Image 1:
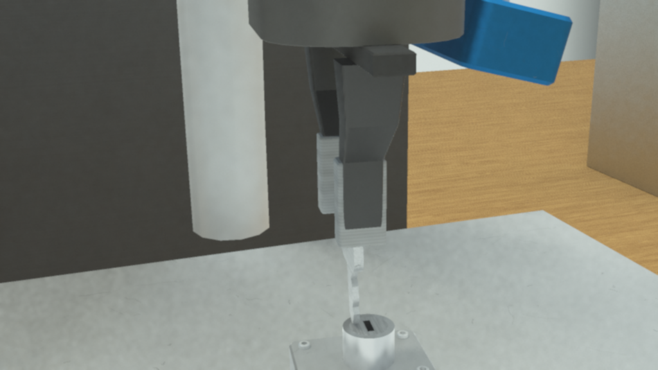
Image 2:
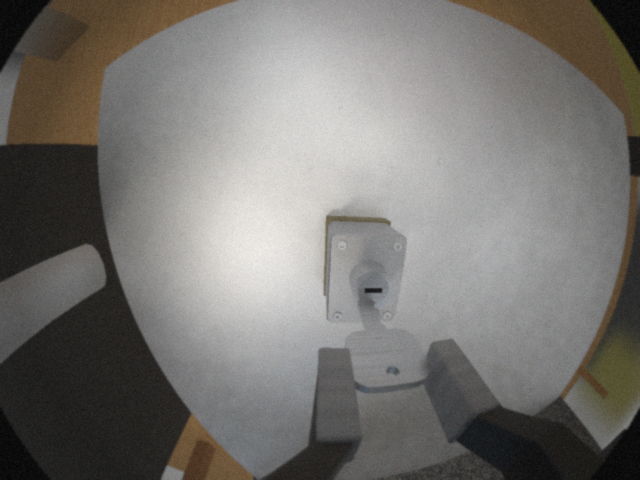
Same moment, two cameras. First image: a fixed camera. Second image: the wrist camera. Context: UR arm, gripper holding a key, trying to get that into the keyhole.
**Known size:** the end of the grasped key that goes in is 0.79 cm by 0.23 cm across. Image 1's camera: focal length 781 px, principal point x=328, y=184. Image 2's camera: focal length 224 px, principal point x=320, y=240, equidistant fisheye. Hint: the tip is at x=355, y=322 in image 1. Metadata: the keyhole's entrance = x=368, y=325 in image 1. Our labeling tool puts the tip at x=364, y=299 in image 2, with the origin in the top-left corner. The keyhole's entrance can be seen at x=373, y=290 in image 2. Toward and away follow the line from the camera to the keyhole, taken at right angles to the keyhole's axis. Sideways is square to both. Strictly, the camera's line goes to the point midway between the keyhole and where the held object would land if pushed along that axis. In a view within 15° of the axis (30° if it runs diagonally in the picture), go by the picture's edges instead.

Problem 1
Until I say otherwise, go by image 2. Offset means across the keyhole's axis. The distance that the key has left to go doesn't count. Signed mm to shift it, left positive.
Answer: -5 mm

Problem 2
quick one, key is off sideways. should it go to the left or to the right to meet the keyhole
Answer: to the right

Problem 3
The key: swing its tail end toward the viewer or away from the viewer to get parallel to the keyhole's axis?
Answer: toward

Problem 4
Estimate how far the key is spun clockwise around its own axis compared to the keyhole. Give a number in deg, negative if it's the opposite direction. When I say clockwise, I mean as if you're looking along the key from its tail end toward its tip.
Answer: 0.0
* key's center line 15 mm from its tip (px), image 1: x=353, y=284
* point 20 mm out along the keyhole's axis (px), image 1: x=368, y=274
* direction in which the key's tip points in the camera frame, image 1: [0.06, 0.94, 0.33]
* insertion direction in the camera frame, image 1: [0.02, 0.95, 0.30]
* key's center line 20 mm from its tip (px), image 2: x=375, y=327
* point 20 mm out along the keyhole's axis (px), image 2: x=384, y=315
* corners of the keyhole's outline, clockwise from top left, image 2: x=364, y=287, x=382, y=287, x=382, y=292, x=364, y=293
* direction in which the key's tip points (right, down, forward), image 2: [-0.02, -0.29, 0.96]
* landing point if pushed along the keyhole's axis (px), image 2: x=364, y=298
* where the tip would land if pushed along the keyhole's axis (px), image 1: x=355, y=322

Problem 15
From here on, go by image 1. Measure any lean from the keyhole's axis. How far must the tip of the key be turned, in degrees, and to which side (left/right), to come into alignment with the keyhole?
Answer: 2.0 degrees, left
